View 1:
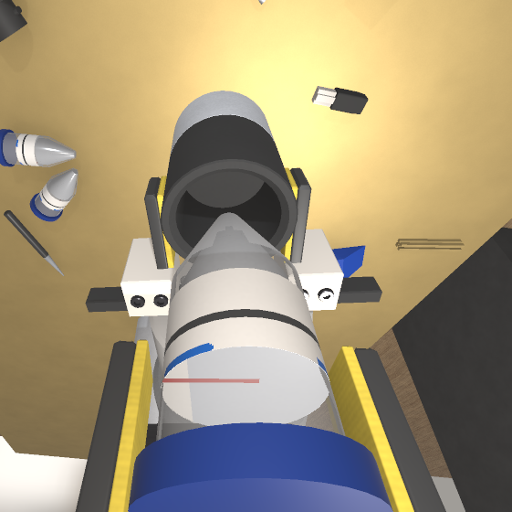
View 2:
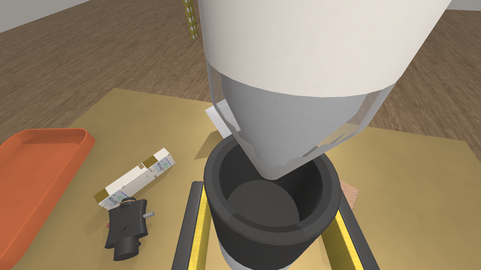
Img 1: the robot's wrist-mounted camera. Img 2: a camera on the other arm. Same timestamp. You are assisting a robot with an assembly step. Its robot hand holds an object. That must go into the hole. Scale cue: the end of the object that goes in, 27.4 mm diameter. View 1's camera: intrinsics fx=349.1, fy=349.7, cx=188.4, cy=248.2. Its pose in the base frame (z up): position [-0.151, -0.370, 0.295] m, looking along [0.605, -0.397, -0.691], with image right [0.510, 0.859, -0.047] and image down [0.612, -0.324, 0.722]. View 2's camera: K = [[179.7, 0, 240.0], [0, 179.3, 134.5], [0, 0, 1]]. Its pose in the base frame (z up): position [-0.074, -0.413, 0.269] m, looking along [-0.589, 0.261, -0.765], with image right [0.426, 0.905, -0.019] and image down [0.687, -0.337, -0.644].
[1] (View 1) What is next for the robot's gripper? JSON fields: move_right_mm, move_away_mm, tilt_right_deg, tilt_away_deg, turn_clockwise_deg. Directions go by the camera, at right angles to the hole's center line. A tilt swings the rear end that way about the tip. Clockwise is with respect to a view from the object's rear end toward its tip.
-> {"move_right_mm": 0.0, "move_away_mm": 0.0, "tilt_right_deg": 0, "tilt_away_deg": 0, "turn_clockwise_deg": 0}
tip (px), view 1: (228, 223)
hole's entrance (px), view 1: (228, 222)
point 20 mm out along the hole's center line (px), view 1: (233, 275)
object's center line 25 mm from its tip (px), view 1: (234, 292)
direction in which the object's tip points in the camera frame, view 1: [0.03, -0.65, 0.76]
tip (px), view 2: (270, 169)
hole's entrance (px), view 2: (270, 169)
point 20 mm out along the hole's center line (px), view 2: (282, 111)
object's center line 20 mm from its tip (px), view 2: (282, 110)
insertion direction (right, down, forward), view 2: [0.00, 0.72, 0.70]
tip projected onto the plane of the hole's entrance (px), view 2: (270, 169)
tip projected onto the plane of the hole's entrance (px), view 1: (228, 222)
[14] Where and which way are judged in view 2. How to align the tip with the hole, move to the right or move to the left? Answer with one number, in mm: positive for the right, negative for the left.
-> 0.0
